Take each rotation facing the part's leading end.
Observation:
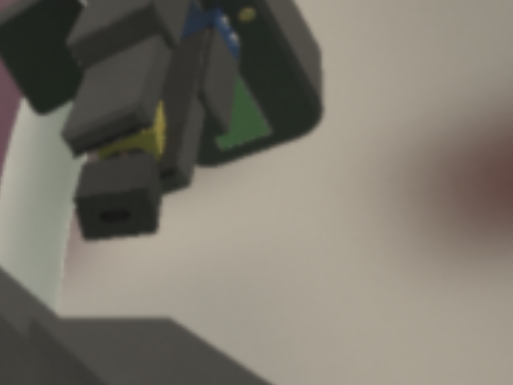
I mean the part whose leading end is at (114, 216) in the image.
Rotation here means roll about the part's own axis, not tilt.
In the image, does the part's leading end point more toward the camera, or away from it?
Toward

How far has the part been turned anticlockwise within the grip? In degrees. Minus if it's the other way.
-16

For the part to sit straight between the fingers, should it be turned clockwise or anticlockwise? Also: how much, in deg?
Anticlockwise, 16°
